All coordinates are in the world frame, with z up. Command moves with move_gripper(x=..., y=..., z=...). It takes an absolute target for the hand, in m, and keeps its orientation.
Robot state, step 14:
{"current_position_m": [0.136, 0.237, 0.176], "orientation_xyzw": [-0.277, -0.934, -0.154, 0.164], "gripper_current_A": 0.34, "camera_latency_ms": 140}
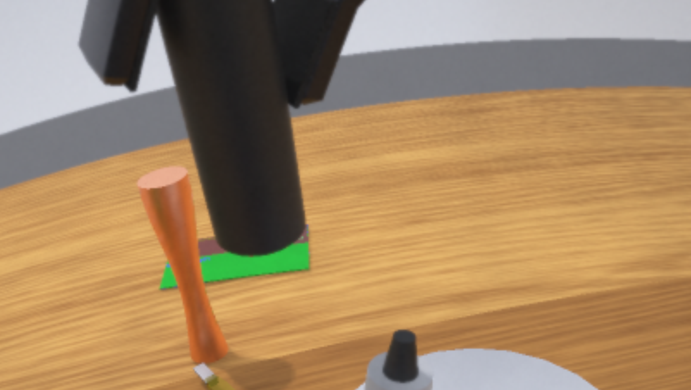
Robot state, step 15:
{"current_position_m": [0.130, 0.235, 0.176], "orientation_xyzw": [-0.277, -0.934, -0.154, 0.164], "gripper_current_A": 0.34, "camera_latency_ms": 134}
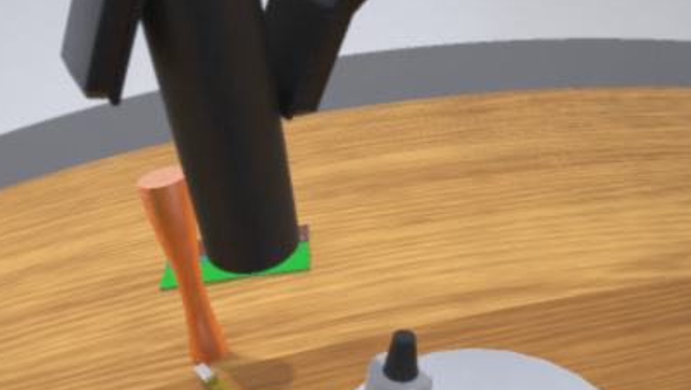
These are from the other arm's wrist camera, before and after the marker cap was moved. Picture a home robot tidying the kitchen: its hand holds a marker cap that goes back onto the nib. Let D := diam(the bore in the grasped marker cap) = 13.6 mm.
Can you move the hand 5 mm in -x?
move_gripper(x=0.125, y=0.235, z=0.176)
